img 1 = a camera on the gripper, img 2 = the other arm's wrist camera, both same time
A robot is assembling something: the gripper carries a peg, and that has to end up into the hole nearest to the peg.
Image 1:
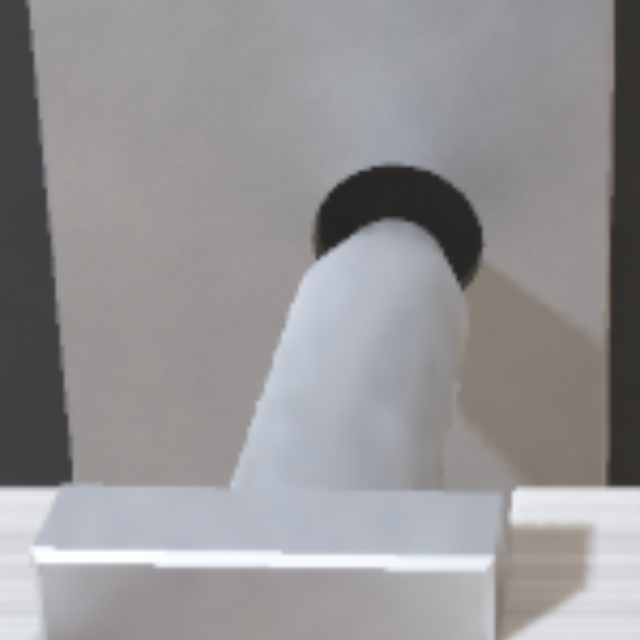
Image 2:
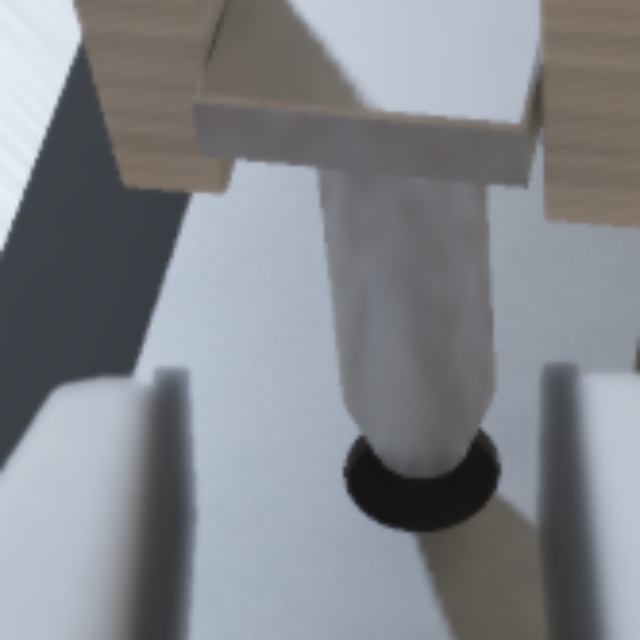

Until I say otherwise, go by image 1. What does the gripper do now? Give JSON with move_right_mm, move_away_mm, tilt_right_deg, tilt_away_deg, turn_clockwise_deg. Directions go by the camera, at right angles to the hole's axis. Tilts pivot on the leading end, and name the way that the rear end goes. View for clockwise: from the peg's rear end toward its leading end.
{"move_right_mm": -0.2, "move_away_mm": 0.1, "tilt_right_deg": 0, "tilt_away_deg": 0, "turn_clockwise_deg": 0}

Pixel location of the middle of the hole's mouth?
(397, 241)

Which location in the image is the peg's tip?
(394, 265)

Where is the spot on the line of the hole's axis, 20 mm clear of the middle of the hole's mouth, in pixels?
(365, 365)

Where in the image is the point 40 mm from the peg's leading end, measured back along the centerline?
(318, 563)

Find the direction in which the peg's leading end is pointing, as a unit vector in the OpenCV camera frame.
[0.00, -0.34, 0.94]

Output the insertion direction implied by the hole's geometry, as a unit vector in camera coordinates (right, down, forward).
[0.00, -0.34, 0.94]

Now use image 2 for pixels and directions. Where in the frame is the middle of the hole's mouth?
(422, 469)

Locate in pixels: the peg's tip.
(422, 442)

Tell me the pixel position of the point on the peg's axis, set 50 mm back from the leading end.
(393, 57)

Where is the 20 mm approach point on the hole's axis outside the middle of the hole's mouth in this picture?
(411, 332)

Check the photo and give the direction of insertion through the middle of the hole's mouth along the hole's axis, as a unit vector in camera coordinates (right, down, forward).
[0.05, 0.66, 0.75]

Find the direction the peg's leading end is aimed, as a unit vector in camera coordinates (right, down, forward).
[0.05, 0.66, 0.75]

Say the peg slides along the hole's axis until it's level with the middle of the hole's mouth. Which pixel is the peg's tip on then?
(424, 469)

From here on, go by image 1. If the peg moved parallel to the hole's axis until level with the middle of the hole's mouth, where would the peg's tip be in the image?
(400, 241)
